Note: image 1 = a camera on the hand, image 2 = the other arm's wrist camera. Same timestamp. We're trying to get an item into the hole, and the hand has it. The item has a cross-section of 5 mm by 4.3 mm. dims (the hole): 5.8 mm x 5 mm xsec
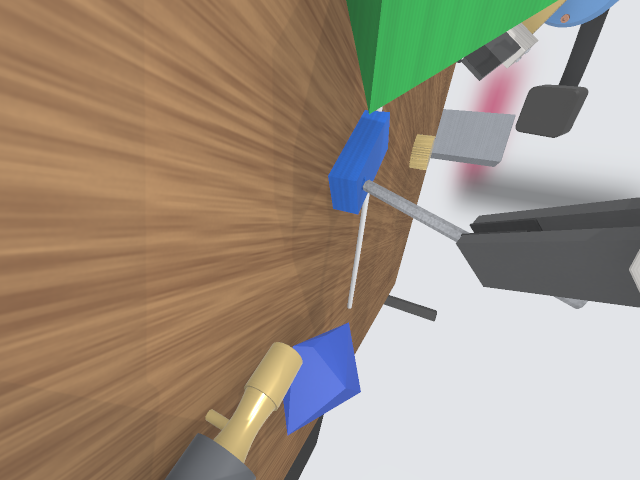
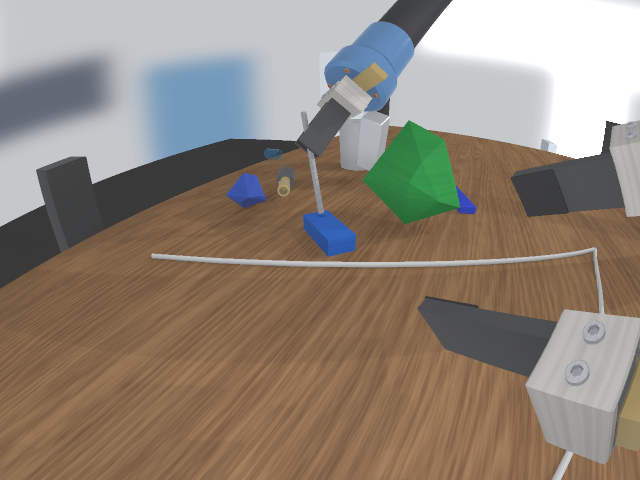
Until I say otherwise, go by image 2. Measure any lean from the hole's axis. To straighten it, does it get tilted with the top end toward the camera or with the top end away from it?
Top toward
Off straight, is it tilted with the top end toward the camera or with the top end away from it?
Top away
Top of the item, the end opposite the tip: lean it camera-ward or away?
Camera-ward
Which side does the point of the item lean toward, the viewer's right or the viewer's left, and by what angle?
The viewer's right, 9°
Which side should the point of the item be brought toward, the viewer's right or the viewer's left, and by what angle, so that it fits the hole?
The viewer's left, 9°
